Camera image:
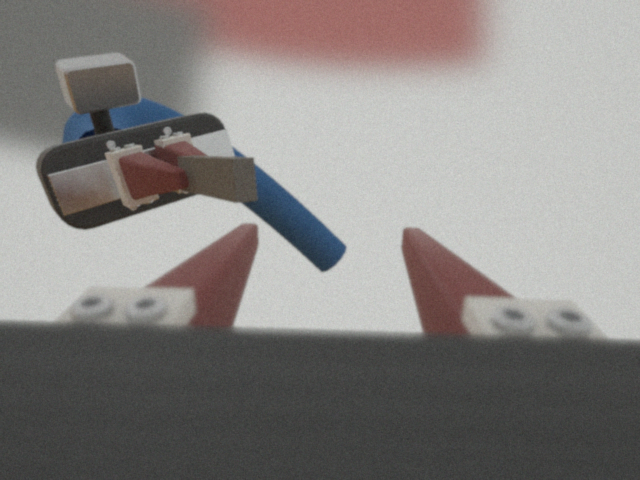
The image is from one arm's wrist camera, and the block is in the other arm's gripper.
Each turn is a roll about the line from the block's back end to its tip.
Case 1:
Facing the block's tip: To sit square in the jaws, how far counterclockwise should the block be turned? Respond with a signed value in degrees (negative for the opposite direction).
11.2
